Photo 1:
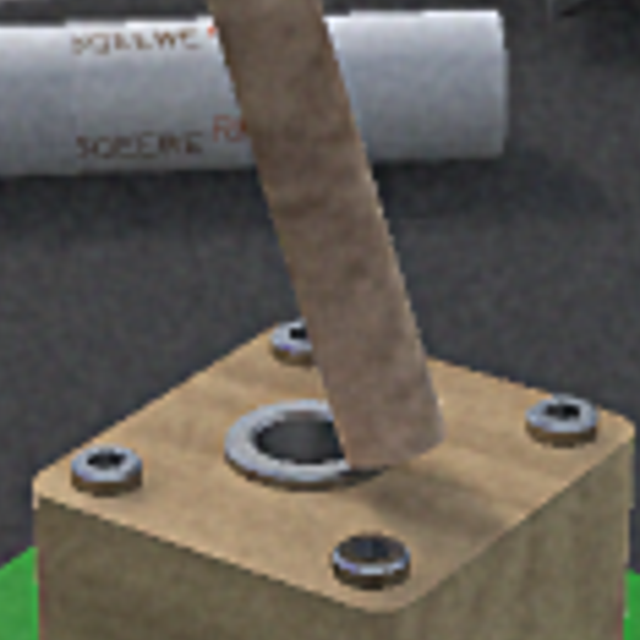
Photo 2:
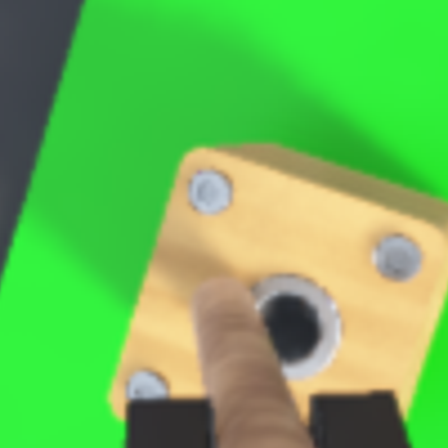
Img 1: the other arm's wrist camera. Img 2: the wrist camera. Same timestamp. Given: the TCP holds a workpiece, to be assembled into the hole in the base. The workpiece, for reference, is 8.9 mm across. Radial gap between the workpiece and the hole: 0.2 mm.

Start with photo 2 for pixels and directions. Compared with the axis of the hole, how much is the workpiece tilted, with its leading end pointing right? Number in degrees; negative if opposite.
-18.4
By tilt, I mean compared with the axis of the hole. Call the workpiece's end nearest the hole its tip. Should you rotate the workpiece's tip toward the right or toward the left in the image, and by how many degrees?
Toward the right, 18.4°
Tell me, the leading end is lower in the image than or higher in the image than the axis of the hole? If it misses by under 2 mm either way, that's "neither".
higher
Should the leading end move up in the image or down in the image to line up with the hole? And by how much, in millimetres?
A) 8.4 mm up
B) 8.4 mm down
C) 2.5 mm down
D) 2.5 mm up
C
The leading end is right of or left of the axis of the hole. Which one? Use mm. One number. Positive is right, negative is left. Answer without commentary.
-8.6
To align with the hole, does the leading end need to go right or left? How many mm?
right, 8.6 mm
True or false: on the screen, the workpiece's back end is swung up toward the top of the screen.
False
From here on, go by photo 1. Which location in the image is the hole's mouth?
[308, 436]
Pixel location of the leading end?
[396, 446]
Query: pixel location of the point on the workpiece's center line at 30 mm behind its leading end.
[297, 115]
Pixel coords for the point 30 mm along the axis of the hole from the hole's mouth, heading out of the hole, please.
[309, 115]
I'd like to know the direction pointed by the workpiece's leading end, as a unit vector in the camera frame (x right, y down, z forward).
[0.30, 0.92, 0.25]
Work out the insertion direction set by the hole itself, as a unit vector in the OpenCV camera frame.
[0.03, 0.90, 0.44]
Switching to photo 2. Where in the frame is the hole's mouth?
[286, 328]
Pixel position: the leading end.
[222, 308]
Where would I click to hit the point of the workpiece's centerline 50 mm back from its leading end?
[255, 423]
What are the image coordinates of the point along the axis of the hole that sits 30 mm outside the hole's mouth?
[231, 370]
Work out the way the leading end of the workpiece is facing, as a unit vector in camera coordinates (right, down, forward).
[0.01, -0.07, 1.00]
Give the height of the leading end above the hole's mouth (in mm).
1.6 mm
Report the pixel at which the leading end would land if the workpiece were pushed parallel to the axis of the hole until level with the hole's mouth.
[225, 306]
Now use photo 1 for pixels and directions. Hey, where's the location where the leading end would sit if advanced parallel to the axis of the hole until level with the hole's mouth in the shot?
[396, 463]
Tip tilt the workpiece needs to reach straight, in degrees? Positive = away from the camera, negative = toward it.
+9.4°
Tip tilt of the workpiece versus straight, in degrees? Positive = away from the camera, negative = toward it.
-9.4°
